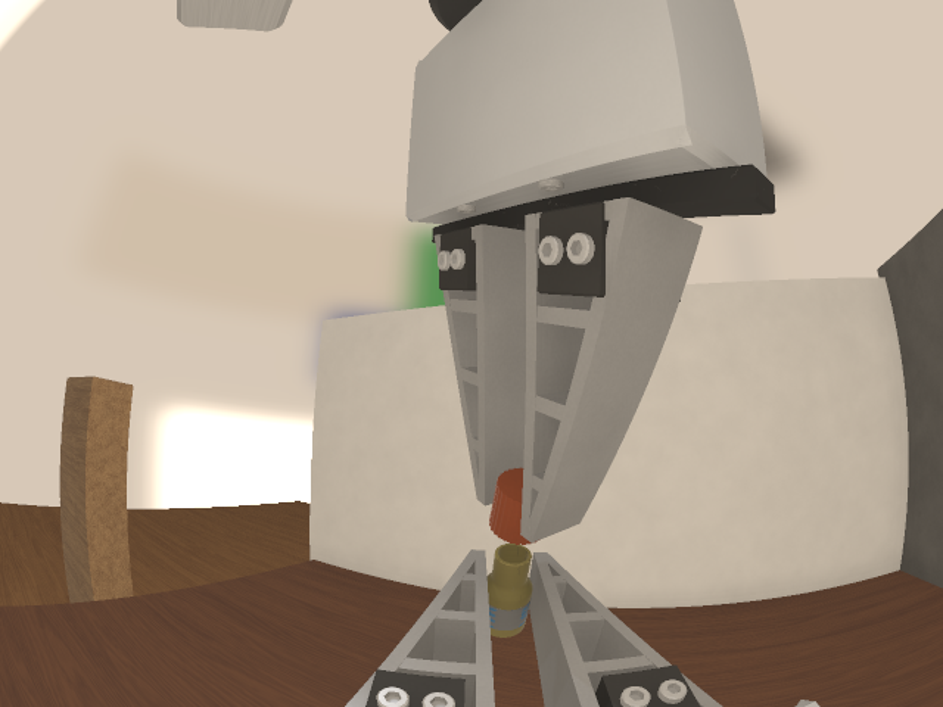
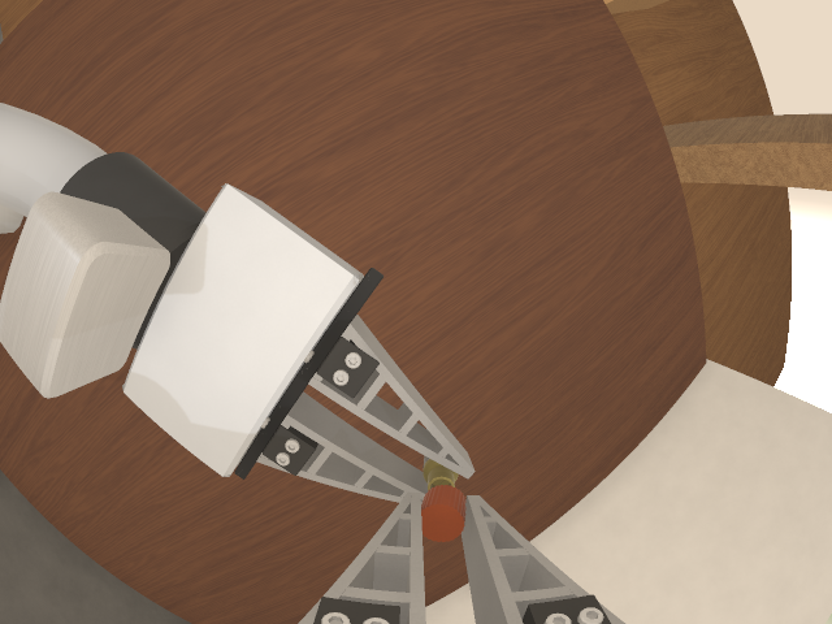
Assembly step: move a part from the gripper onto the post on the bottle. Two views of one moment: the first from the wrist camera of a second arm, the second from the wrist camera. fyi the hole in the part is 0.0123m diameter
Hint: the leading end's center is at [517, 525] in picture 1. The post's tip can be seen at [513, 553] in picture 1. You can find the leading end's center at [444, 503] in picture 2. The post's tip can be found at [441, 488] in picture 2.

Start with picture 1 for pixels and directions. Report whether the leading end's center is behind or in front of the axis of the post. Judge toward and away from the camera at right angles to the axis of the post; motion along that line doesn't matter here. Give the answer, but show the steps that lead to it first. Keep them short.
Picture 1: leading end at [517, 525], post at [513, 553]
Picture 2: leading end at [444, 503], post at [441, 488]
Let g be the gap along the axis, d the offset away from picture 1's camera, and s the offset to the right in picture 1
s ≈ 0.0 mm
In picture 1 it looks 8.8 mm out along the axis: 0.77 g + 0.63 d = 8.8
In picture 2 it looks 1.3 mm across the axis (right is positive): 0.66 d - 0.75 s = 1.3
Solving: g = 9.8 mm, d = 2.0 mm
=> behind

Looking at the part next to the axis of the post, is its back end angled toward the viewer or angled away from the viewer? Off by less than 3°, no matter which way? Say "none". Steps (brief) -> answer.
If it were straight, the part would be seen about 55° from end-on
It's seen about 49° from end-on
Its back end leans 55 - 49 = 6° toward the viewer, so its leading end points away from the viewer
=> toward
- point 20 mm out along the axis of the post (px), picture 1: [521, 499]
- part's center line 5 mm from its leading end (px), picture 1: [520, 512]
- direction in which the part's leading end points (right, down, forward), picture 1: [-0.11, 0.94, 0.31]
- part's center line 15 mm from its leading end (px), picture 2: [440, 523]
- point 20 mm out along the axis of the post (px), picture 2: [441, 514]
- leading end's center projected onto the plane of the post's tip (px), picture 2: [444, 491]
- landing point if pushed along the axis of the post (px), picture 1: [513, 550]
